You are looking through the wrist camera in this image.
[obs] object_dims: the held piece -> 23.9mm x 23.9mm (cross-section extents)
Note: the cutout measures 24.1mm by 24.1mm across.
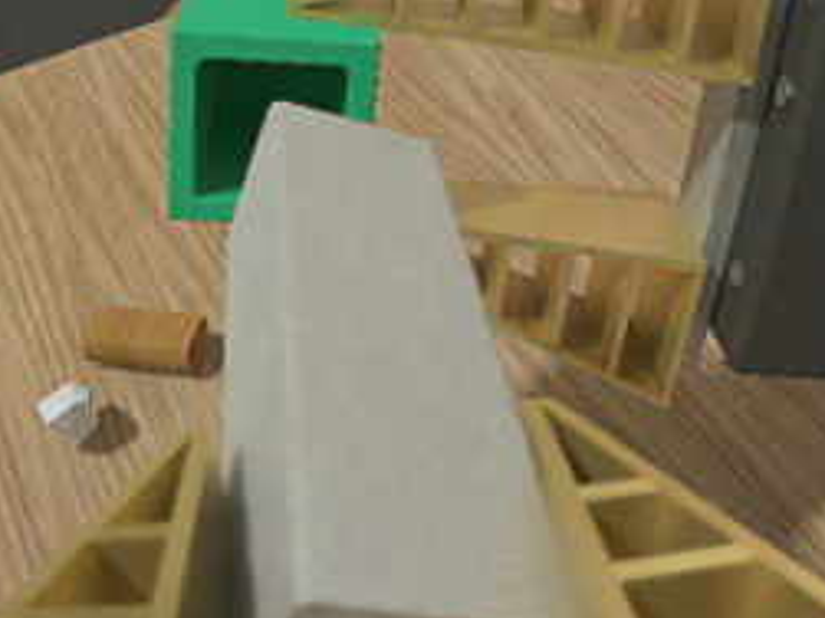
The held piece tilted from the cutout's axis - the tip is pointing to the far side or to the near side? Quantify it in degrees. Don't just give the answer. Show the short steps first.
Tip at (329,194)
50 mm back along its center line: (362,440)
If it were straight, that would be at (335,406)
The difference has a component of 35.0 px to the far side
At about 7.94 px/mm, that's 35.0 / 7.94 = 4.4 mm
Its tail end leans asin(4.4 / 50) = 5° that way, so its tip points to the near side
=> 5° to the near side
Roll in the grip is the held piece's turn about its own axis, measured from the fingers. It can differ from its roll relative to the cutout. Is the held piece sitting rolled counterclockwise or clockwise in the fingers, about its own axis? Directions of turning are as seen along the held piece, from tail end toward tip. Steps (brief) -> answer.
Across its tip, its midline runs from (247,174) to (408,214)
Square in the fingers, that would run from (244,203) to (413,186)
So it's rolled about 23° clockwise
=> Clockwise
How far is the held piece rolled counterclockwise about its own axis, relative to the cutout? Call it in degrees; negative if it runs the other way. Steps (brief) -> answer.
Across its tip, its midline runs from (247,174) to (408,214)
Matched to the cutout, that would run from (244,192) to (413,197)
So it's rolled about 14° clockwise
=> -14
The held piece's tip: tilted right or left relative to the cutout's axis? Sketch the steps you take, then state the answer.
Tip at (329,194)
50 mm back along its center line: (362,440)
If it were straight, that would be at (335,406)
The difference has a component of 29.4 px right
At about 9.96 px/mm, that's 29.4 / 9.96 = 3.0 mm
Its tail end leans asin(3.0 / 50) = 3° that way, so its tip points left
=> Left
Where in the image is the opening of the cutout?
(269,134)
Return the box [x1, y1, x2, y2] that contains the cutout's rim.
[193, 58, 351, 206]
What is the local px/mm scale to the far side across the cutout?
5.8
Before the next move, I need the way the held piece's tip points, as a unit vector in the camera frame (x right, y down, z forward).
[-0.11, -0.52, 0.85]
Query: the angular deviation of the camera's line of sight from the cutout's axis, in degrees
22
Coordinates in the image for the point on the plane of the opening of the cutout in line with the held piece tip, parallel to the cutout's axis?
(328,134)
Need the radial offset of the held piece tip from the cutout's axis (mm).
9.3
